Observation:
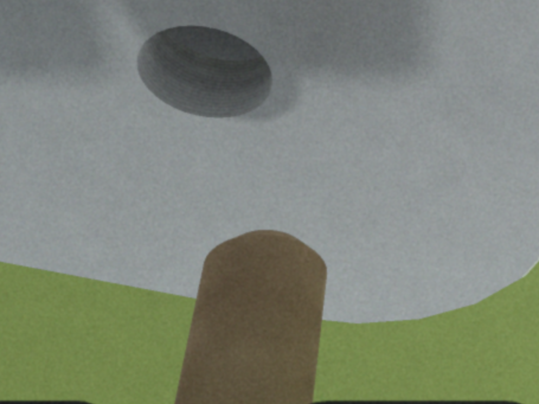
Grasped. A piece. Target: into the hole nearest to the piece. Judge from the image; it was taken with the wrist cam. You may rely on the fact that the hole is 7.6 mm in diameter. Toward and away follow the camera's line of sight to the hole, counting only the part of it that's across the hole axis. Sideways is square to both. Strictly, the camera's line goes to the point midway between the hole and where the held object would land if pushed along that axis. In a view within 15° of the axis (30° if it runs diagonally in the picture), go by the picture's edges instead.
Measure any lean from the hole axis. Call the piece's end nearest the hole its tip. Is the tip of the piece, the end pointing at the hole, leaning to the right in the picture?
No

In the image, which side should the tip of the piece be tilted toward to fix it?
Right

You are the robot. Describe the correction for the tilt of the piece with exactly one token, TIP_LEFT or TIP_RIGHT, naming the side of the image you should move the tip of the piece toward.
TIP_RIGHT

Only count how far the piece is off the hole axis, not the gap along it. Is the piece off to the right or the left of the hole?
It's off to the right.

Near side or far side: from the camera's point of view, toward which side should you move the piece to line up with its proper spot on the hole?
Near side
